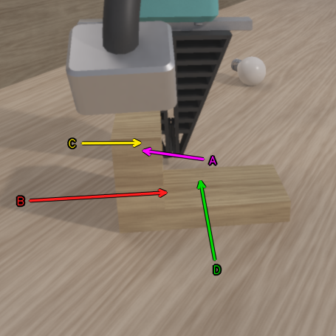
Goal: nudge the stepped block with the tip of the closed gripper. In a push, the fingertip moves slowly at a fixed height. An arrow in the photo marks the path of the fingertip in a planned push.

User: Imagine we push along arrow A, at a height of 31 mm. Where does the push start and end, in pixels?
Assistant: From [203, 159] to [144, 150]

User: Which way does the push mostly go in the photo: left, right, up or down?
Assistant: left

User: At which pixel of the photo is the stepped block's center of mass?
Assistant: [174, 178]

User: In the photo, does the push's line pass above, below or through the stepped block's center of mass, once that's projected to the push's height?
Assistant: Through it

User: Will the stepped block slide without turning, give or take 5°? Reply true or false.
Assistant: true
